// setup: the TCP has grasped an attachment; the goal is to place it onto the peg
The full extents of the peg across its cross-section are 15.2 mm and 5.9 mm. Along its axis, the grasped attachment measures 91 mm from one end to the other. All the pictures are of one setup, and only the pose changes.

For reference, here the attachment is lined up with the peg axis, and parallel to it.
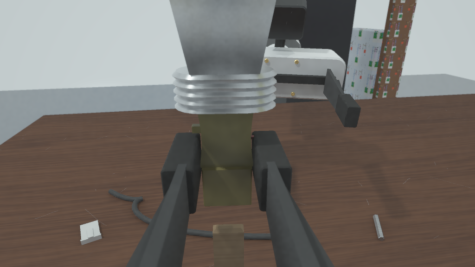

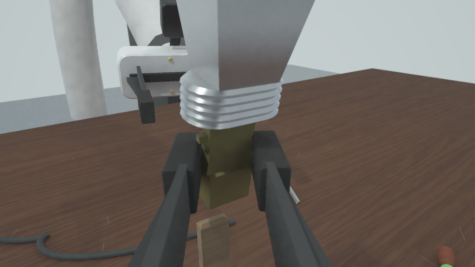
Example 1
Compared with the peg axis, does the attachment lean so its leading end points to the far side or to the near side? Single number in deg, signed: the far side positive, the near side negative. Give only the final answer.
+9

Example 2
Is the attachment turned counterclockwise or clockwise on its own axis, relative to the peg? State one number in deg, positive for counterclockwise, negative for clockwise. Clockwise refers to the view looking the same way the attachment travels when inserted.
+3

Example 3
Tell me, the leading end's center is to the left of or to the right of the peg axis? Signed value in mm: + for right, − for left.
+5.7

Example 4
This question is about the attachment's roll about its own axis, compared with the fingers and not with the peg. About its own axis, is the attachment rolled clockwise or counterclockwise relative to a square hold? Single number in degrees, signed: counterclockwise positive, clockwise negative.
+29

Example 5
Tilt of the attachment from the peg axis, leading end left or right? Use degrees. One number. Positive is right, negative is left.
-5

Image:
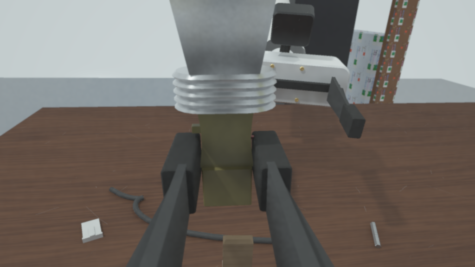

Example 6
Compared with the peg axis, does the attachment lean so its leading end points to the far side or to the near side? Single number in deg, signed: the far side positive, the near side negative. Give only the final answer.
-1

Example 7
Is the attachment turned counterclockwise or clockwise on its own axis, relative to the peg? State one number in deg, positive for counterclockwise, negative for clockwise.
0

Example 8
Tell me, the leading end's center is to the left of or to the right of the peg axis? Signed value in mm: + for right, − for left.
-5.8

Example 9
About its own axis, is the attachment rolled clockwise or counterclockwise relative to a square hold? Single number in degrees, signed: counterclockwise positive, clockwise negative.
0

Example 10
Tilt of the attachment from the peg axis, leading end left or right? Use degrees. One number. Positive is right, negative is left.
+2

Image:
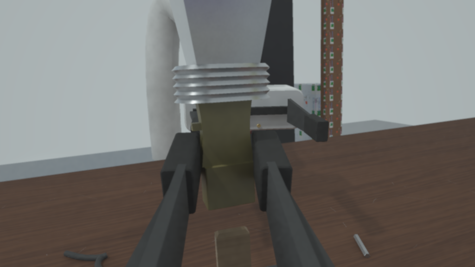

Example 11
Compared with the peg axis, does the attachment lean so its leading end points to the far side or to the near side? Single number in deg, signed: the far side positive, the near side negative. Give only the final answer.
0

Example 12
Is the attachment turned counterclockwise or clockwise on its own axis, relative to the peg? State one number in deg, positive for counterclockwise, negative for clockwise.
+5

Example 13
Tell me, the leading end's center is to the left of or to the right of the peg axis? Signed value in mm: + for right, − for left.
-0.5

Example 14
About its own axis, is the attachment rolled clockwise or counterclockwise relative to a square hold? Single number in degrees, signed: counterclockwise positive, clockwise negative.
+16

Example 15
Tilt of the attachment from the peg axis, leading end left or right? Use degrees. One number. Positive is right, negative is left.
-1
